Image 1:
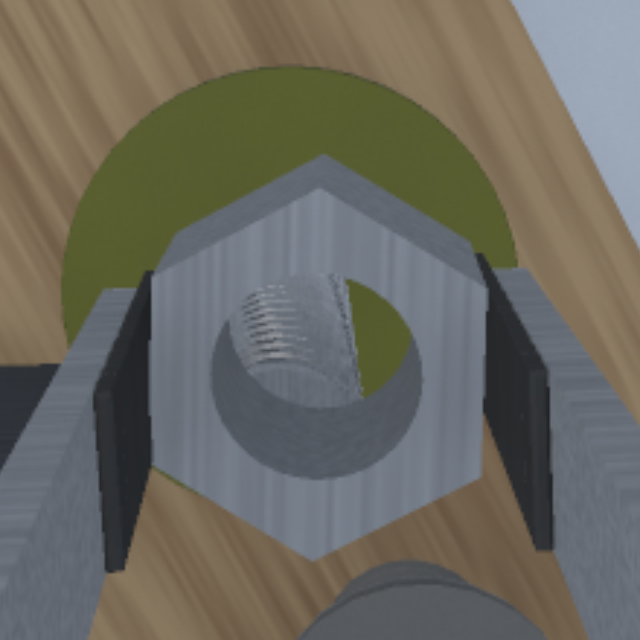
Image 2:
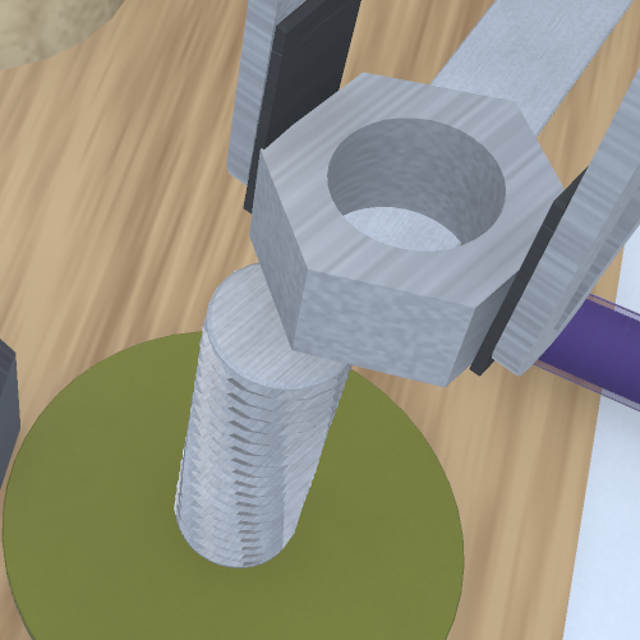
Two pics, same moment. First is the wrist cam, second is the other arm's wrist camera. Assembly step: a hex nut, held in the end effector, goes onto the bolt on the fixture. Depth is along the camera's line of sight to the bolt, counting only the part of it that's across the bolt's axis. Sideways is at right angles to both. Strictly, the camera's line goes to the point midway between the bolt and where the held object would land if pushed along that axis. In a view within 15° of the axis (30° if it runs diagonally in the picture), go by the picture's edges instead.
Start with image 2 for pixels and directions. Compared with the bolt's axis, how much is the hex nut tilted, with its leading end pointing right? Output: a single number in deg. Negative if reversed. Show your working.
Leading end at x=391, y=268
10 mm back along its center line: x=405, y=219
If it were straight, that would be at x=408, y=222
The difference has a component of 3.4 px left
At about 8.5 px/mm, that's 3.4 / 8.5 = 0.4 mm
Its back end leans asin(0.4 / 10) = 2° that way, so its leading end points right
Answer: 2

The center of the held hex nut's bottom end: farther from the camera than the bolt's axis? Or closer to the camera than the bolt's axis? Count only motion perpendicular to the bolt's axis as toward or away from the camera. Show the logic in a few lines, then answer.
Image 2: leading end at x=391, y=268, bolt at x=283, y=320
Image 1: leading end at x=320, y=318, bolt at x=280, y=447
Let g be the gap along the axis, d the offset away from image 2's camera, and s the offset to the right in image 2
s ≈ 10.9 mm
In image 2 it looks 9.7 mm out along the axis: 0.55 g + 0.83 d - 0.05 s = 9.7
In image 1 it looks -13.5 mm out along the axis: 0.42 g - 0.8 d - 0.43 s = -13.5
Solving: g = 1.1 mm, d = 11.6 mm
Answer: farther

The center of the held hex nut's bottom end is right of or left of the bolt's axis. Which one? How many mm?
right, 10.9 mm
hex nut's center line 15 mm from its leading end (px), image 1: x=316, y=369
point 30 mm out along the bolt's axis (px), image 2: x=321, y=170
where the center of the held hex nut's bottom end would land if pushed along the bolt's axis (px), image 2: x=389, y=273
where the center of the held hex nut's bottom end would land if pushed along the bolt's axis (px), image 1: x=320, y=315
